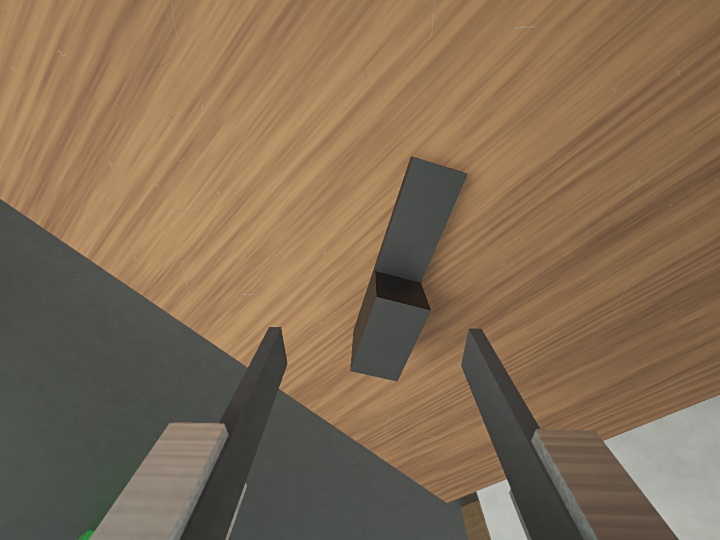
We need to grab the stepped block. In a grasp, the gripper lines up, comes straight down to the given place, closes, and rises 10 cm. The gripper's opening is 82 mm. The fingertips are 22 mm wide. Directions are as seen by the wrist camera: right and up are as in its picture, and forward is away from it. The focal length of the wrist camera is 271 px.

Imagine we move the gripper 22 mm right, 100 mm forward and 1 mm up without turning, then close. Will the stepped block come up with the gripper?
Yes.
